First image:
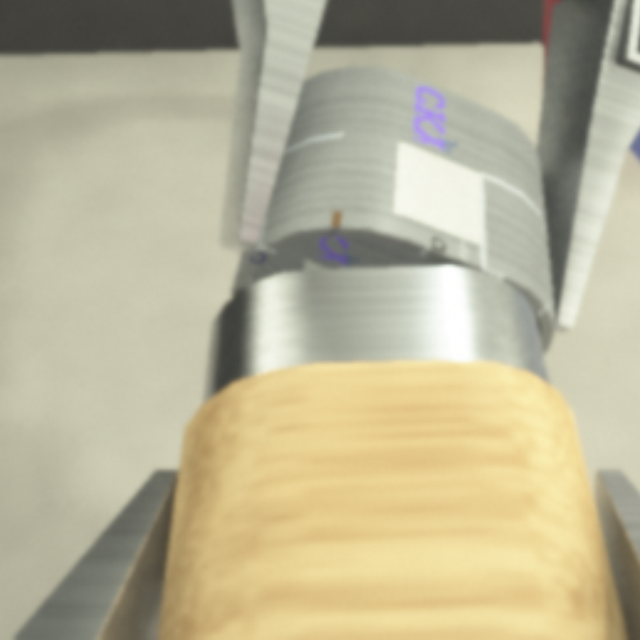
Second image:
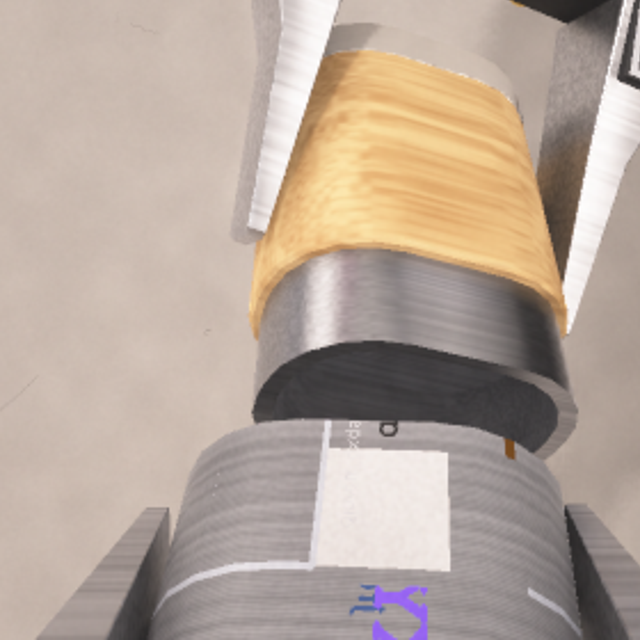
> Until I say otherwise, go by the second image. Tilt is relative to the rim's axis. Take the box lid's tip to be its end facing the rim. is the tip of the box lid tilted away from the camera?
yes
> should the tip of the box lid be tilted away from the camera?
no
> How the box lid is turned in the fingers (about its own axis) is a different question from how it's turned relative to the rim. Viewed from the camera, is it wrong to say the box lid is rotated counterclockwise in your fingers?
No
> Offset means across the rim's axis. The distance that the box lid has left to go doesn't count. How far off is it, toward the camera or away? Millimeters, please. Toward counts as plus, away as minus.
-5 mm
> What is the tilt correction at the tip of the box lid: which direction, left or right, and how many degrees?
Left, 4.4°
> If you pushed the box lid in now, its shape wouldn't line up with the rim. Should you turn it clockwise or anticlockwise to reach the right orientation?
Turn it clockwise.
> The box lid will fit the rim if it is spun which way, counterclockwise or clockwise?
clockwise
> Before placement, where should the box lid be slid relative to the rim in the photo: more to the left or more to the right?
It should be slid more to the right.
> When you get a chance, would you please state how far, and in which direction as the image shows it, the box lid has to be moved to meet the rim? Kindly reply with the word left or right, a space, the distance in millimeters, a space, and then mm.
right 6 mm
